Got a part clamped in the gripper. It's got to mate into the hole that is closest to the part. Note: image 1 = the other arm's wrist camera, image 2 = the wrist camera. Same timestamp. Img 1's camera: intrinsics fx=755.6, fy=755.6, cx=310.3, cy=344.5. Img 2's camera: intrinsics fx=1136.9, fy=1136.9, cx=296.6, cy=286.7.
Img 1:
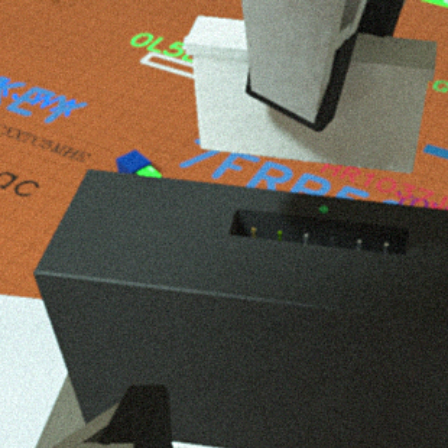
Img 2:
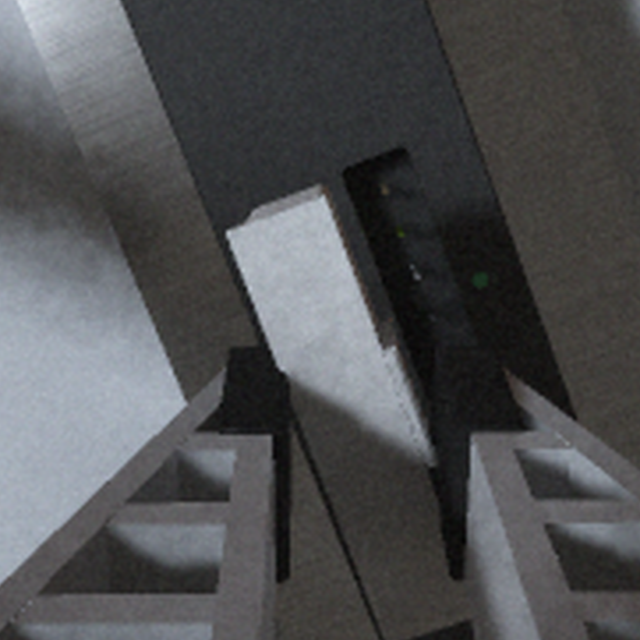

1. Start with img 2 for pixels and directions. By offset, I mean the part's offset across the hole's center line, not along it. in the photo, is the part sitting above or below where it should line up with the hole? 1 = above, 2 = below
2

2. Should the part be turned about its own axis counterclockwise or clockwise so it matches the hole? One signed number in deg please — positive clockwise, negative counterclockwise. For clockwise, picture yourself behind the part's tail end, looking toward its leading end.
-1

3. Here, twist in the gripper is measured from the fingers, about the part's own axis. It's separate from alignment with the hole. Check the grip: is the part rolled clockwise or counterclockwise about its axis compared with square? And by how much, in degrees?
20° counterclockwise
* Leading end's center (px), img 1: [308, 148]
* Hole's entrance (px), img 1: [319, 231]
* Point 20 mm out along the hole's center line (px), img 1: [324, 156]
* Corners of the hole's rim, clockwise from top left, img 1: [236, 208], [409, 228], [407, 256], [228, 235]
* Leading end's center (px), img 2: [352, 369]
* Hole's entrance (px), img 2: [426, 299]
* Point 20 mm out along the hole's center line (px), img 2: [440, 334]
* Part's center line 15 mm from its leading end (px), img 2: [355, 410]
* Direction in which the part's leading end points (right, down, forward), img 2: [0.03, -0.19, 0.98]
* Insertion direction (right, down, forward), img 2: [0.03, -0.19, 0.98]
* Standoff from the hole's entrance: 28.9 mm
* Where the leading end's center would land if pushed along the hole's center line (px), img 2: [348, 312]
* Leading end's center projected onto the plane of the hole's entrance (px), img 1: [304, 261]
